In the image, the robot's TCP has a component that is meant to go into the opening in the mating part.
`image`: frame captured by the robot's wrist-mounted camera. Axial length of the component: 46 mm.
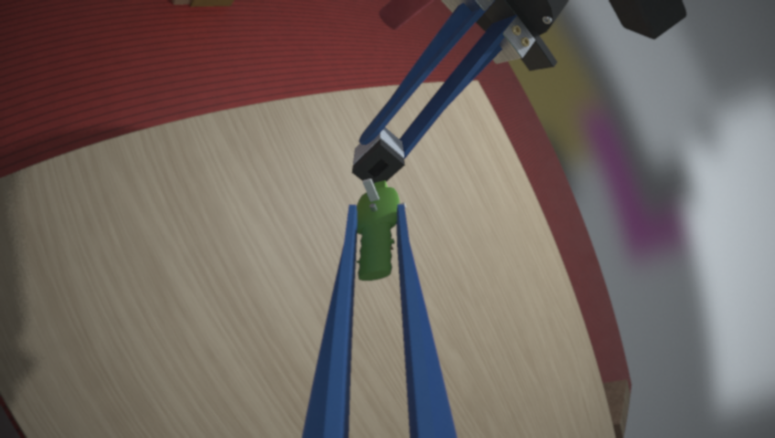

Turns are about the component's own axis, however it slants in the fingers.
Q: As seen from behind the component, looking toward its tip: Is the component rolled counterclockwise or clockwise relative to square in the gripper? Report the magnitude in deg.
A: 18.5° counterclockwise

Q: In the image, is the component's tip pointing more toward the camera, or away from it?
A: Away

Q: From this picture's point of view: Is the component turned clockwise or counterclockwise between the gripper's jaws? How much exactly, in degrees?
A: 18.5° counterclockwise

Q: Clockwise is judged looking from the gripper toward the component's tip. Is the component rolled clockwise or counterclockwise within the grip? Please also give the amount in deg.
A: 18.5° counterclockwise
